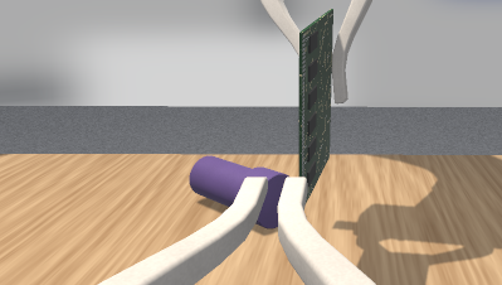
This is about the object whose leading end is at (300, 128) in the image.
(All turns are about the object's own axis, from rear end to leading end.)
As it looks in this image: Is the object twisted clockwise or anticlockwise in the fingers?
Clockwise
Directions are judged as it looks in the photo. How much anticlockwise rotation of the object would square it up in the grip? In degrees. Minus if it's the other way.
14
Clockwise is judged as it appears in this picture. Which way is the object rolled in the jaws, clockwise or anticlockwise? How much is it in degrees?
14° clockwise
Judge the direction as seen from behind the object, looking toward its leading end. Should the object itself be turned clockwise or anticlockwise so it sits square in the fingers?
Clockwise
